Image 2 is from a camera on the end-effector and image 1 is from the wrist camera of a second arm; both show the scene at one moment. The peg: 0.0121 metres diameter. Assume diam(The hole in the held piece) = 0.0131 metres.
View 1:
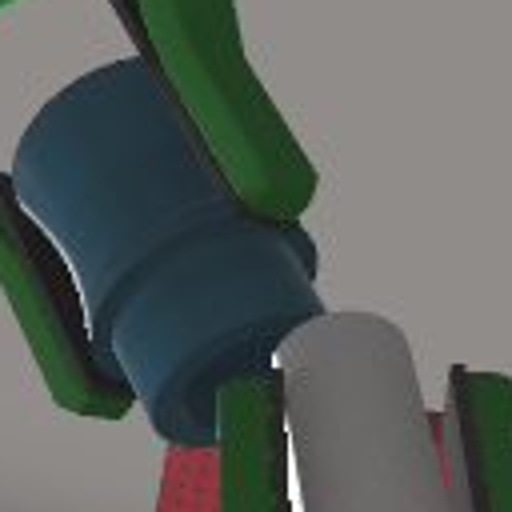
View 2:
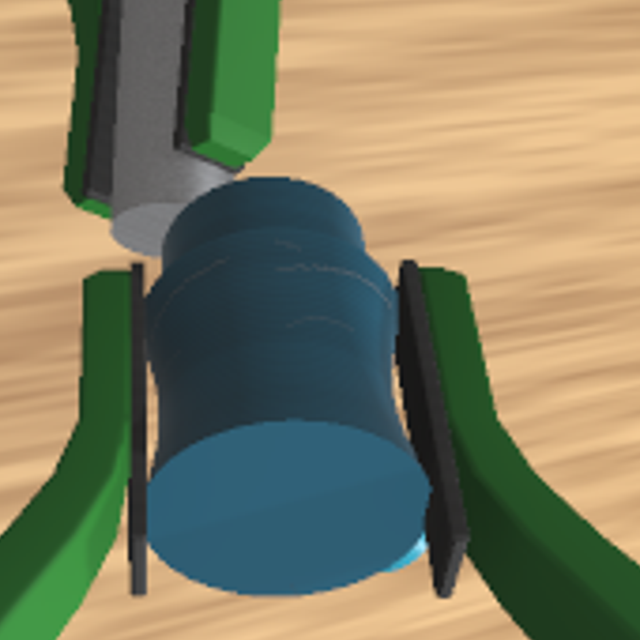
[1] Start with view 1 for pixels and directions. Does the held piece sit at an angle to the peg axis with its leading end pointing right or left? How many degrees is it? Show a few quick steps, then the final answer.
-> Leading end at (247, 383)
30 mm back along its center line: (124, 155)
If it were straight, that would be at (218, 184)
The difference has a component of 84.1 px left
At about 9.86 px/mm, that's 84.1 / 9.86 = 8.5 mm
Its tail end leans asin(8.5 / 30) = 16° that way, so its leading end points right
So: 16 degrees right
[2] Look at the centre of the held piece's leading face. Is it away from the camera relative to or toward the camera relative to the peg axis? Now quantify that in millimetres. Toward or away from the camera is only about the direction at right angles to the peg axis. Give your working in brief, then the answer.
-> View 1: leading end at (247, 383), peg at (340, 364)
View 2: leading end at (262, 252), peg at (172, 231)
Let g be the gap along the axis, d the offset away from view 1's camera, and s the offset to the right in view 1
s ≈ -8.4 mm
In view 1 it looks 0.1 mm out along the axis: 0.69 g - 0.72 d - 0.03 s = 0.1
In view 2 it looks 1.7 mm out along the axis: 0.89 g + 0.33 d + 0.31 s = 1.7
Solving: g = 3.5 mm, d = 3.6 mm
So: 3.6 mm away
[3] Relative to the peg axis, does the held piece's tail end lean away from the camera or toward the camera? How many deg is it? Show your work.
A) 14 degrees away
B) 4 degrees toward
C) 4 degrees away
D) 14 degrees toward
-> Leading end at (247, 383)
30 mm back along its center line: (124, 155)
If it were straight, that would be at (218, 184)
The difference has a component of 59.5 px toward the camera
At about 8.27 px/mm, that's 59.5 / 8.27 = 7.2 mm
Its tail end leans asin(7.2 / 30) = 14° that way, so its leading end points away from the camera
So: D
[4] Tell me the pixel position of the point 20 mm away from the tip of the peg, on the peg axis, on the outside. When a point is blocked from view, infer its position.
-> (311, 222)
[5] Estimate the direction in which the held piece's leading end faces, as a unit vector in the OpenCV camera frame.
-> [0.39, 0.80, -0.46]
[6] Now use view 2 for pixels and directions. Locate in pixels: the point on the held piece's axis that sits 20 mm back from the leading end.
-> (275, 412)
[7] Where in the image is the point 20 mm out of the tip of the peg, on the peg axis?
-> (165, 426)
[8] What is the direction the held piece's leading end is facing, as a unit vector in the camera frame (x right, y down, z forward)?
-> [0.03, -0.74, 0.67]
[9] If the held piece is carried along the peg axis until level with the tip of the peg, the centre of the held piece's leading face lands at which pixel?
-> (262, 219)
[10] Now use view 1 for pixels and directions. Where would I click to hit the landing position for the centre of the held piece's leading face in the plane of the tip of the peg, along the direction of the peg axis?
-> (251, 410)
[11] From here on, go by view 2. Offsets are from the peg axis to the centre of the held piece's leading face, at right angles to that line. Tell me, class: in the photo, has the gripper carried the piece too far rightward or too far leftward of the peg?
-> It has carried it too far rightward.
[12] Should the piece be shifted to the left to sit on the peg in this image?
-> Yes
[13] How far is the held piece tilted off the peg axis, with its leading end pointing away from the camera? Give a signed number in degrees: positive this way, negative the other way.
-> 22
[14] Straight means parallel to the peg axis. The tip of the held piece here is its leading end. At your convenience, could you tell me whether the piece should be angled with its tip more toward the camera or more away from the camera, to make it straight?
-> Toward
